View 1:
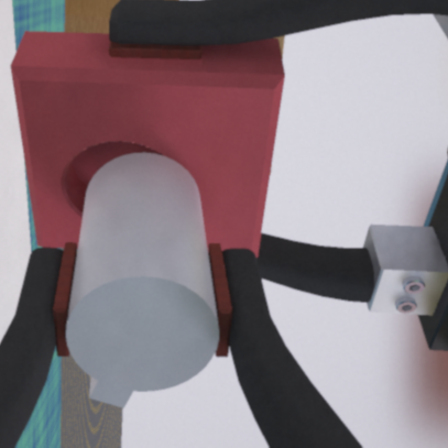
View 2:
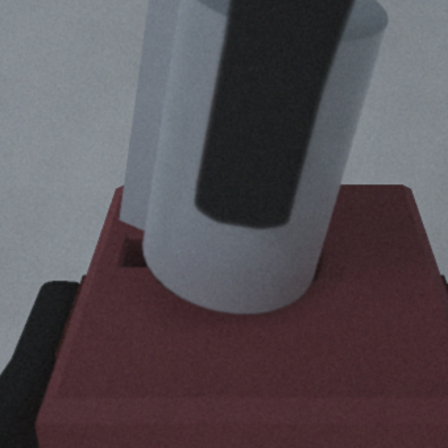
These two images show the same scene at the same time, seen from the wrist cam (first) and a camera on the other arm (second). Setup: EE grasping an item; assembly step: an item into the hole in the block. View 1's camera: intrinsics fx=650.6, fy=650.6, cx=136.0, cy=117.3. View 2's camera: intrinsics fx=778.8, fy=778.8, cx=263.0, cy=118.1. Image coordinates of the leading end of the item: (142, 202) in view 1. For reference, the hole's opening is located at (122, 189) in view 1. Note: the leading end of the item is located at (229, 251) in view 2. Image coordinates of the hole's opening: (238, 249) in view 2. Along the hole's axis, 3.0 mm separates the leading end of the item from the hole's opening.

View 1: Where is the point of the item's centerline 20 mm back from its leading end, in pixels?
(142, 260)
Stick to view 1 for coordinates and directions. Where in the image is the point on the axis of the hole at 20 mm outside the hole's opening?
(112, 258)
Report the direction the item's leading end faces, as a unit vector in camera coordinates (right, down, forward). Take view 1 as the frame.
[0.01, -0.44, 0.90]
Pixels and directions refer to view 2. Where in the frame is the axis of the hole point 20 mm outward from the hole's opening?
(236, 132)
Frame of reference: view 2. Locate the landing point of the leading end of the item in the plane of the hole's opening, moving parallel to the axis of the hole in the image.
(230, 268)
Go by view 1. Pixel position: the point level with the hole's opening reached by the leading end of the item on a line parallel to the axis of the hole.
(143, 193)
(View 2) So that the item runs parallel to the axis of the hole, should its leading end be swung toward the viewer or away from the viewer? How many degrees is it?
4.6° toward
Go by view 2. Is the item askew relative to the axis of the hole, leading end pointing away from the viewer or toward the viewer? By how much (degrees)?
4.6° away
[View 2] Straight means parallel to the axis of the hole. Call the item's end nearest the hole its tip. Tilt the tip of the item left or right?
Right
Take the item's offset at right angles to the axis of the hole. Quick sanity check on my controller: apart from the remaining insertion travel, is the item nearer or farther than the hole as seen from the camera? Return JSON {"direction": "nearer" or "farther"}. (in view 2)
{"direction": "nearer"}
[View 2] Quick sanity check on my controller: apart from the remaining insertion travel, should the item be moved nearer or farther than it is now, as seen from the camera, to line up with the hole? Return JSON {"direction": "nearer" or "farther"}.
{"direction": "farther"}
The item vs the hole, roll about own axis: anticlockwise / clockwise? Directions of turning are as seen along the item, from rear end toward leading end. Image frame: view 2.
Clockwise
